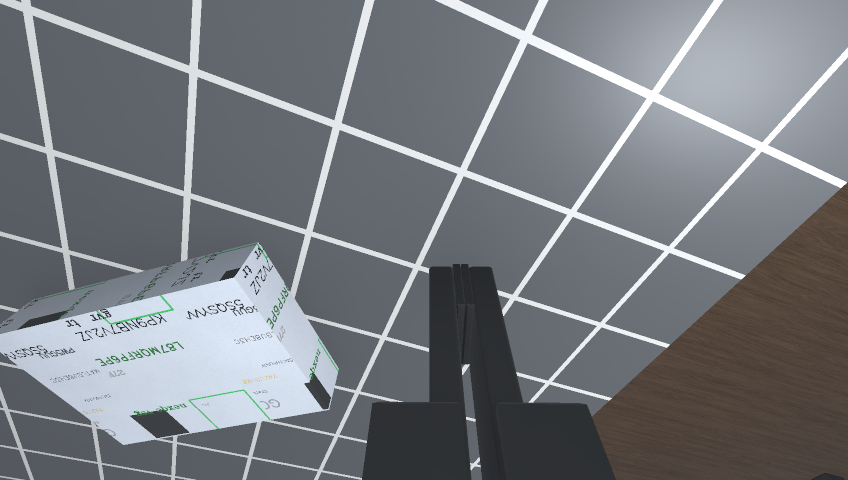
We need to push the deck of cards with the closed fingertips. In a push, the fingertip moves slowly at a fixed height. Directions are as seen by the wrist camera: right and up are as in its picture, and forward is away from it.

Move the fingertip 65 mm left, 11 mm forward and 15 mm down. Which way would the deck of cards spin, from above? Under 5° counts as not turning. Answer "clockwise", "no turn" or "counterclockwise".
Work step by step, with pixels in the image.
The push goes from [458, 293] to [267, 333].
In the image, it goes mostly left.
The center of mass is at [182, 355].
The push's line passes through the center of mass.
Pushing left, through the center of mass, slides it with almost no turn.
Answer: no turn
